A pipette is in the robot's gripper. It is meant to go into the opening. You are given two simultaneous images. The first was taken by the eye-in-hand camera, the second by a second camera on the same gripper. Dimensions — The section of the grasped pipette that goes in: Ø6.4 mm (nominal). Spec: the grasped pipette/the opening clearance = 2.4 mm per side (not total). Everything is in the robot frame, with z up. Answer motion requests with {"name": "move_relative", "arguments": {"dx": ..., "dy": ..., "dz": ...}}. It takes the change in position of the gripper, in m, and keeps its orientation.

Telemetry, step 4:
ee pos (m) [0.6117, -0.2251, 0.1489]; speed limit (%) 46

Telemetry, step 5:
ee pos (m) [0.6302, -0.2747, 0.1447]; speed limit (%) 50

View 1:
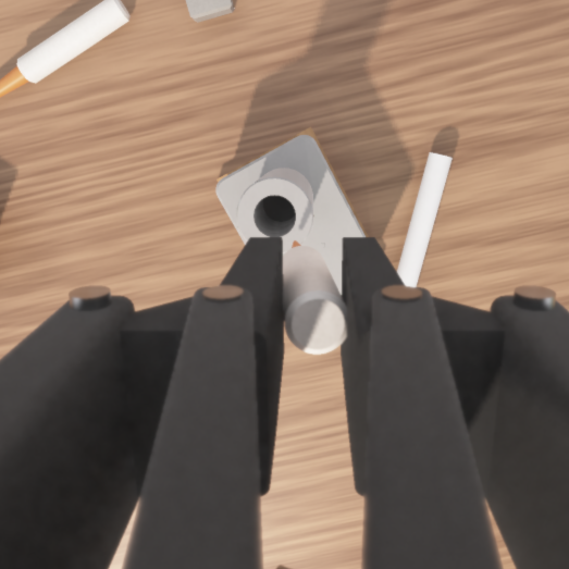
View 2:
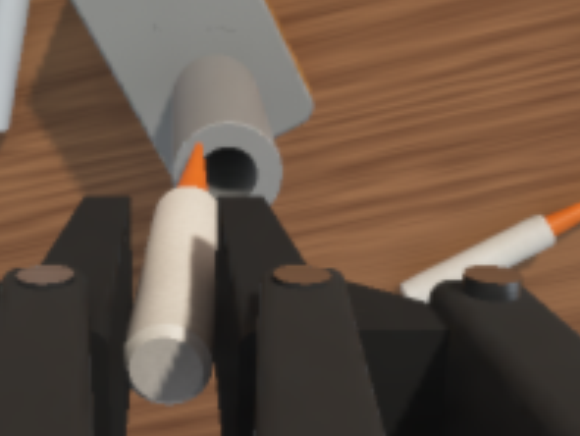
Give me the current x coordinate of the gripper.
0.6302
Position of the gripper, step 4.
[0.6117, -0.2251, 0.1489]
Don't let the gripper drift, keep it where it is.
{"name": "move_relative", "arguments": {"dx": 0.0000, "dy": 0.0000, "dz": 0.0000}}
